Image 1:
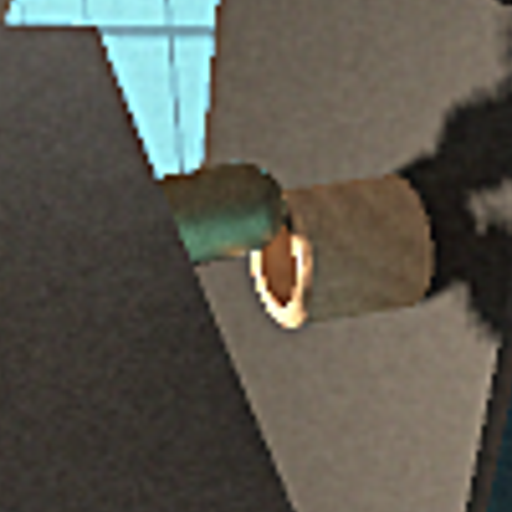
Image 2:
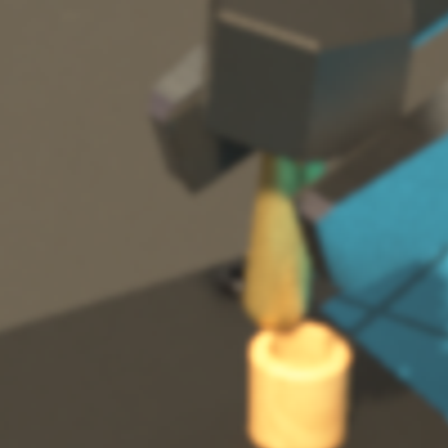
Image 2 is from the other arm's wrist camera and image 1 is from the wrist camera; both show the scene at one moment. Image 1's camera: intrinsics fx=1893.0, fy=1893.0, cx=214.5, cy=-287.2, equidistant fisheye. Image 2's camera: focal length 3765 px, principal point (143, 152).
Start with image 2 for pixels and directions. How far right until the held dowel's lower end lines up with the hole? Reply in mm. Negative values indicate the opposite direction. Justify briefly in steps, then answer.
Tip at (272, 324), hole at (300, 348)
Gap along the axis ≈ 0.2 mm
Pushed straight in, it lands at (272, 326)
Its miss has a component of 28.6 px left
Scale that way ≈ 10.89 px/mm
Offset = 28.6 / 10.89 = 2.6 mm
Final answer: +2.6
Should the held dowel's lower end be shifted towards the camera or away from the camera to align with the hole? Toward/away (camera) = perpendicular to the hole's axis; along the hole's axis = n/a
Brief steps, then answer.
Image 2: tip at (272, 324), hole at (300, 348)
Image 1: tip at (279, 200), hole at (276, 260)
Let g be the gap along the axis, d the offset away from image 2's camera, and s the offset to the right in image 2
s ≈ -2.6 mm
In image 2 it looks 2.1 mm out along the axis: 0.84 g + 0.55 d = 2.1
In image 1 it looks -0.7 mm out along the axis: 0.92 g - 0.36 d - 0.14 s = -0.7
Solving: g = 0.2 mm, d = 3.5 mm
Final answer: Towards
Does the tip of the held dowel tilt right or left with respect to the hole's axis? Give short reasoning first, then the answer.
Tip at (272, 324)
30 mm back along its center line: (307, 38)
If it were straight, that would be at (282, 39)
The difference has a component of 25.6 px right
At about 11.32 px/mm, that's 25.6 / 11.32 = 2.3 mm
Its rear end leans asin(2.3 / 30) = 4° that way, so its tip points left
Final answer: Left
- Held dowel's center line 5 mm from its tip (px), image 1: (207, 215)
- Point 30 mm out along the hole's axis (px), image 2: (311, 61)
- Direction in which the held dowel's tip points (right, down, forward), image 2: [-0.09, 0.87, 0.49]
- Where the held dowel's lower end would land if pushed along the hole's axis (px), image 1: (282, 199)
